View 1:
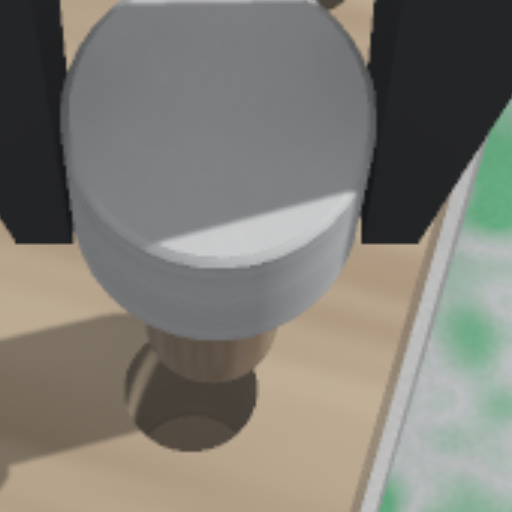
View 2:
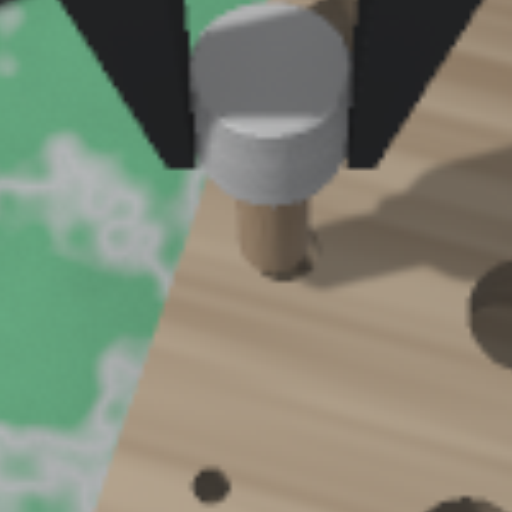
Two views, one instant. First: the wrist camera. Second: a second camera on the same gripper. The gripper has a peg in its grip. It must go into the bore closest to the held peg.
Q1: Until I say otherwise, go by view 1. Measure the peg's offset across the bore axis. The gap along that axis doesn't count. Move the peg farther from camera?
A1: No

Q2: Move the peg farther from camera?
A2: No

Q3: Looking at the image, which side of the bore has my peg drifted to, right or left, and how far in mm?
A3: Right, 1.5 mm

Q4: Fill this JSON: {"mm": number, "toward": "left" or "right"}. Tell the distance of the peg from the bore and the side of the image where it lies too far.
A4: {"mm": 1.5, "toward": "right"}

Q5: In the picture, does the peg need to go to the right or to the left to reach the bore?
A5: It needs to go to the left.

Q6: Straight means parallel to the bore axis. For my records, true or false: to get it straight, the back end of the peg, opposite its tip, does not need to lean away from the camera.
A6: False

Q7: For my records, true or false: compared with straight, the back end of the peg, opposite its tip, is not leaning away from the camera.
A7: True
